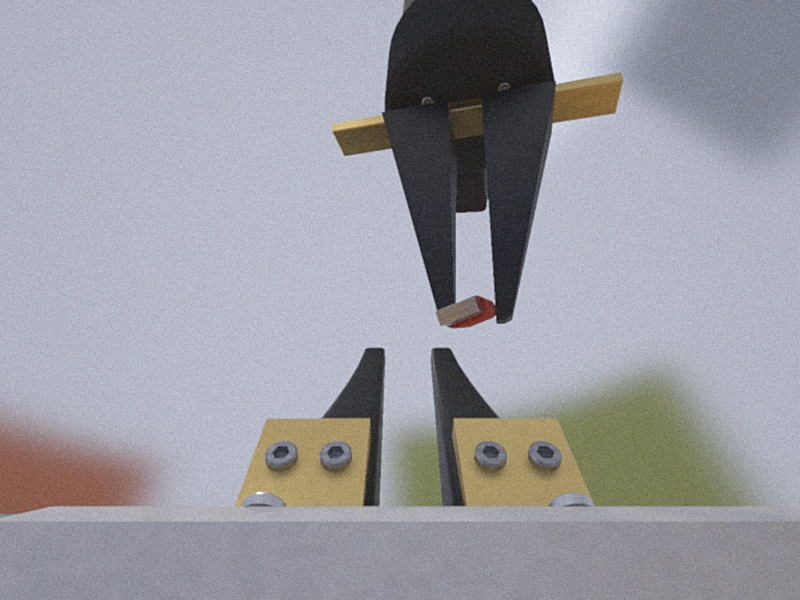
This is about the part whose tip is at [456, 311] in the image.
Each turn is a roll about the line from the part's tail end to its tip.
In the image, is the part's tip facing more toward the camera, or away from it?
toward
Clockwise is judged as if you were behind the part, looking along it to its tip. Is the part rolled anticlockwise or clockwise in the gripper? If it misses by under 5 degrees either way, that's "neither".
clockwise
